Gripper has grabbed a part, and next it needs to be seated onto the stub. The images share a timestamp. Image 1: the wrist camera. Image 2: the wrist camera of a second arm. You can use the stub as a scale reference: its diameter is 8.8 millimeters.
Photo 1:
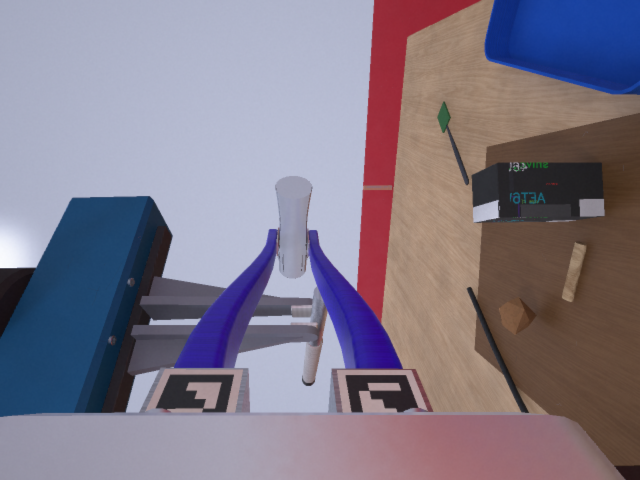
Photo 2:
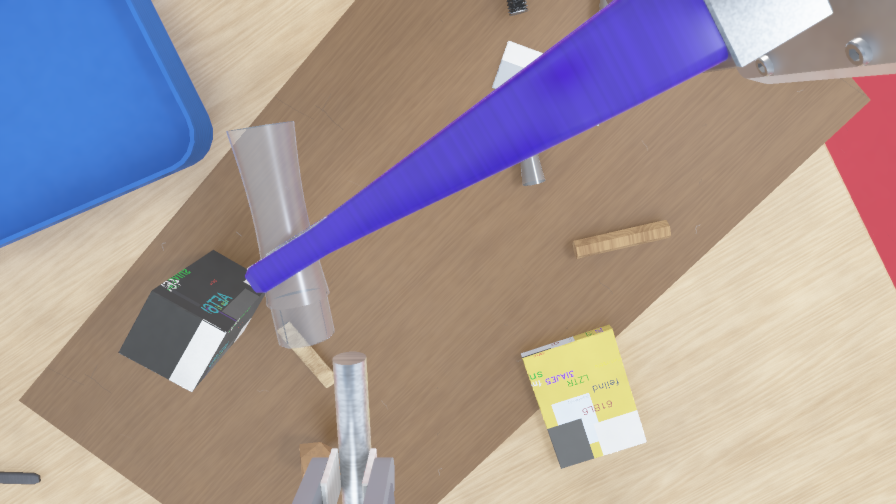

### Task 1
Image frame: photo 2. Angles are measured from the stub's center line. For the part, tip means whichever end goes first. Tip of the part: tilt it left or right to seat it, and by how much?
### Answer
Left by 7.4°
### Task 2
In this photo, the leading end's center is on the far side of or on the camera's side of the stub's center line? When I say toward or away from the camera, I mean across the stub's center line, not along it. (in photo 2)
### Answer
Camera's side
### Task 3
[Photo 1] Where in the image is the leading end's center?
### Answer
(292, 268)
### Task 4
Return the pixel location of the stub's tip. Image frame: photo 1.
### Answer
(322, 292)
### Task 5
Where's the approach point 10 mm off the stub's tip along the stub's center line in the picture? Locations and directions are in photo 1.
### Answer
(324, 282)
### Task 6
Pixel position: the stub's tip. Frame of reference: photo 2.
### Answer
(349, 358)
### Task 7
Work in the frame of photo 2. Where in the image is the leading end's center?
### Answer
(307, 337)
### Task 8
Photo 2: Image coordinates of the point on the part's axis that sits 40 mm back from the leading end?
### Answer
(269, 167)
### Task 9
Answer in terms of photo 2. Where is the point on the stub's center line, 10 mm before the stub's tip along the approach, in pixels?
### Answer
(347, 322)
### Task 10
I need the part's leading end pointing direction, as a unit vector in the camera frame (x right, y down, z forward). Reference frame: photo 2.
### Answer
[0.15, 0.96, 0.23]
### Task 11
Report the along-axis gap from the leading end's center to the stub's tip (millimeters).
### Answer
11.9 mm
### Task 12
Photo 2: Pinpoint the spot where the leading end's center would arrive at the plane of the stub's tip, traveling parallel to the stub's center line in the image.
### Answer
(310, 384)
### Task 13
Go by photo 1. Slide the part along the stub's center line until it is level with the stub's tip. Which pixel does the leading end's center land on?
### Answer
(292, 280)
